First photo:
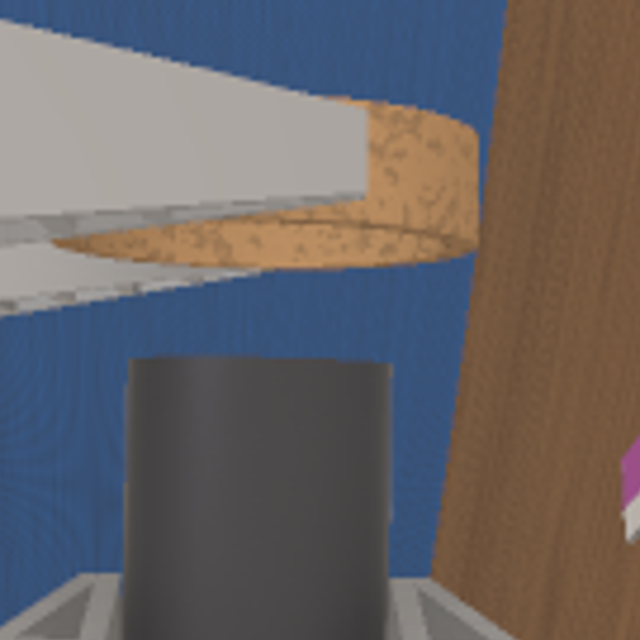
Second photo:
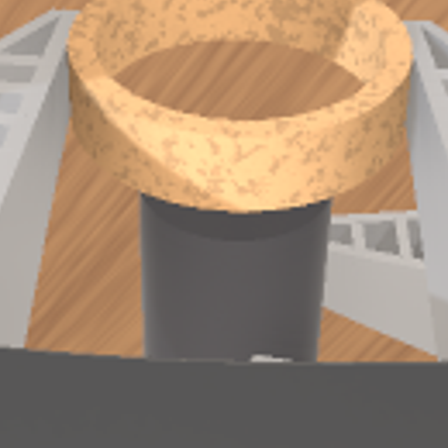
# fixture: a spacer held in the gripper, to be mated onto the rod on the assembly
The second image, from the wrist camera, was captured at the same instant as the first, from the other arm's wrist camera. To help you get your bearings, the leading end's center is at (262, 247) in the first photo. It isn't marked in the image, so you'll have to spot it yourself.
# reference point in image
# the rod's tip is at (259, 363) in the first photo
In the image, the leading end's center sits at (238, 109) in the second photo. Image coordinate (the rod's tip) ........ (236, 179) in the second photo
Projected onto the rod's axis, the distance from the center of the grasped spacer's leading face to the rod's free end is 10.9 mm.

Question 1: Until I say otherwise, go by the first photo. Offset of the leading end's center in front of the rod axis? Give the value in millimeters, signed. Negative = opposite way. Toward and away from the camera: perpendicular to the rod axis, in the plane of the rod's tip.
0.0
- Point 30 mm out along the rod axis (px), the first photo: (265, 47)
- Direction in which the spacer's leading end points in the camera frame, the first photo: [-0.02, 0.99, -0.15]
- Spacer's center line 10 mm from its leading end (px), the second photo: (240, 40)
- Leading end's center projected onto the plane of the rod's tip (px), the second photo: (236, 179)
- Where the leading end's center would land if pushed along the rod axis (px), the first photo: (259, 363)
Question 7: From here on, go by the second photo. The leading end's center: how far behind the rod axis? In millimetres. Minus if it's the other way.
0.0
